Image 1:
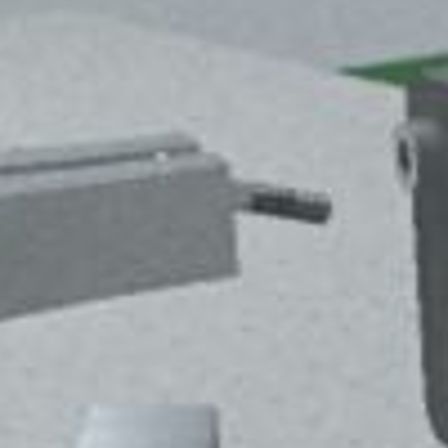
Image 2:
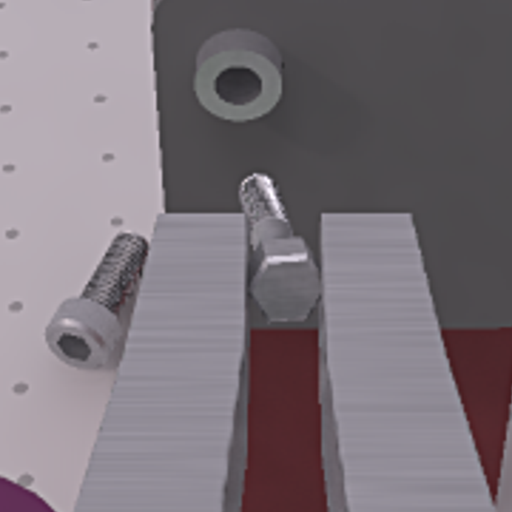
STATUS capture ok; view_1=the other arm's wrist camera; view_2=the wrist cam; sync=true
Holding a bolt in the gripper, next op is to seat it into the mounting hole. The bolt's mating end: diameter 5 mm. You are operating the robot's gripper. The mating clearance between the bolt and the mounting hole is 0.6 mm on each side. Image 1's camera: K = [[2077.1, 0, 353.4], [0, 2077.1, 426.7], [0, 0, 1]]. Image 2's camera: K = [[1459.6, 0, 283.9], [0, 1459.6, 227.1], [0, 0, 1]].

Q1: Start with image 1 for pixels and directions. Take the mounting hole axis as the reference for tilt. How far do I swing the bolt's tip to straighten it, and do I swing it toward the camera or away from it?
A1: 12°, toward the camera
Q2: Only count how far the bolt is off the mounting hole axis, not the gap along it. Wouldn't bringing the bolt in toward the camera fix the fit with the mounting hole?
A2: No
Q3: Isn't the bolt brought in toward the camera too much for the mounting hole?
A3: Yes
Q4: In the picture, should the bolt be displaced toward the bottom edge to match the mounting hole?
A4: No
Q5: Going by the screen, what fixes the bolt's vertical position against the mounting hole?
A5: Bring it higher
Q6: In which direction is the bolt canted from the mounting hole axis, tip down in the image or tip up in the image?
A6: down
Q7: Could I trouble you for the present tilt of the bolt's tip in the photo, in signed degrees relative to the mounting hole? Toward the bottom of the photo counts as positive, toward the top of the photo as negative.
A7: +16°
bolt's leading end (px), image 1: [325, 210]
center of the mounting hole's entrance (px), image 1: [404, 158]
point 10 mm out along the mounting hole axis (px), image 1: [343, 166]
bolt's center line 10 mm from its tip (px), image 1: [268, 200]
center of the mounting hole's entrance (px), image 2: [238, 85]
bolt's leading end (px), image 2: [258, 191]
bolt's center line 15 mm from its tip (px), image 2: [272, 240]
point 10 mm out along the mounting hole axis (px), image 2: [236, 133]
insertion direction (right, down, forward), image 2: [0.00, -0.67, 0.75]
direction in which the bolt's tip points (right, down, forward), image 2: [-0.13, -0.40, 0.91]
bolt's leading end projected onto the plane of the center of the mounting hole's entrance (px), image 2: [259, 122]
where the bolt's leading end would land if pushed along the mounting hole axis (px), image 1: [412, 198]
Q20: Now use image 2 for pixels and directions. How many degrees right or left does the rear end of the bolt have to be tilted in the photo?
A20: 7° left.
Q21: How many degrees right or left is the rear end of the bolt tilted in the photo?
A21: 7° right.
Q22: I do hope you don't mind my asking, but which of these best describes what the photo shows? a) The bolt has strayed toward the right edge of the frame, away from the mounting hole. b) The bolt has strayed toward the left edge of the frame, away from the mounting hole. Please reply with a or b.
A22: a
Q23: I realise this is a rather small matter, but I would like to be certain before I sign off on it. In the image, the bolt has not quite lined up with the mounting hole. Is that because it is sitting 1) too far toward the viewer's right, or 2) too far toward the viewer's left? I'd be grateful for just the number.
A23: 1
